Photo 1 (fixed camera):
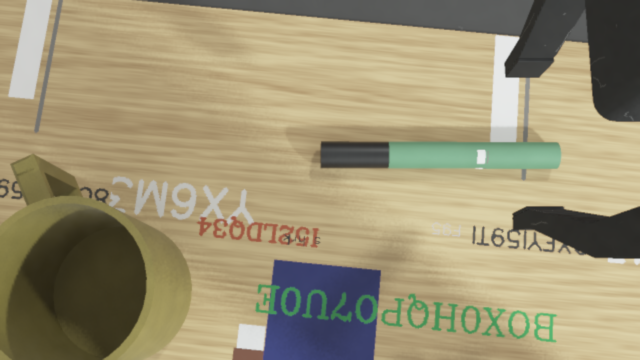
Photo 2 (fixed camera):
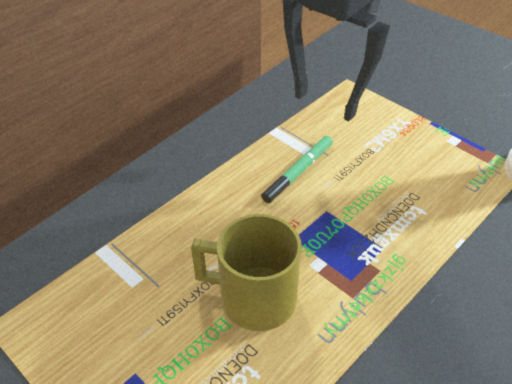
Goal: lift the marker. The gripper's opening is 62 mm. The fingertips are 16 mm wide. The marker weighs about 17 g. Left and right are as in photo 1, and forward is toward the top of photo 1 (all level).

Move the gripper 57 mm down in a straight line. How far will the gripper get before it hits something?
All the way
